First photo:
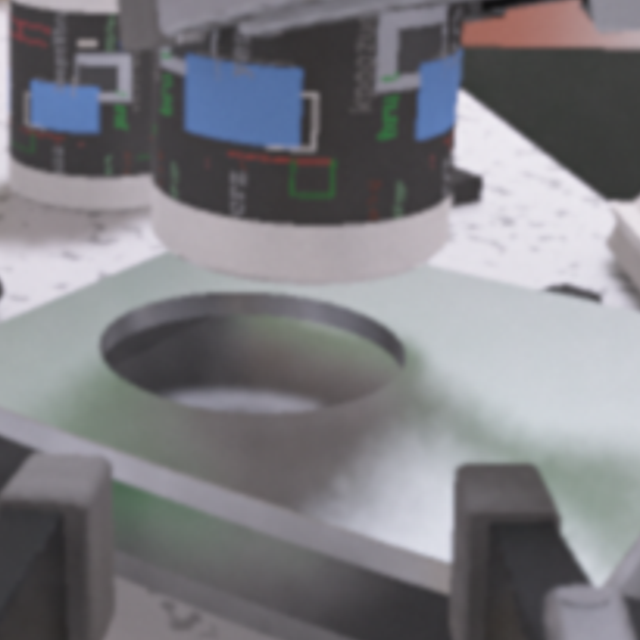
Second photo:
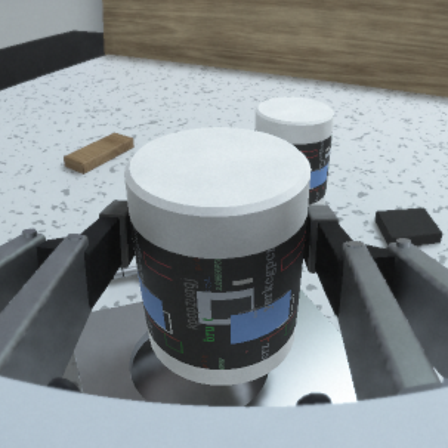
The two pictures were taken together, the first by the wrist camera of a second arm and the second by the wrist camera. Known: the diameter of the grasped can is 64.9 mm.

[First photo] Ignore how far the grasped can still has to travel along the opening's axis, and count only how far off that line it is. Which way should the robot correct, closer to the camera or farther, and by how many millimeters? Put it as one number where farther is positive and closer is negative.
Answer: -7 mm

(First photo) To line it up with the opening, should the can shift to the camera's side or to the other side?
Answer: the camera's side

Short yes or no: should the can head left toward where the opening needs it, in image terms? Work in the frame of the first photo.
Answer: Yes

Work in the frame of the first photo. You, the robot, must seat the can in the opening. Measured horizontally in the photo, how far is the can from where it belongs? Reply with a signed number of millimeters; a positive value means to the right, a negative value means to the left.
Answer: +9 mm

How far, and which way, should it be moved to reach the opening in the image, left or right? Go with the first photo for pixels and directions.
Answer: 9 mm left
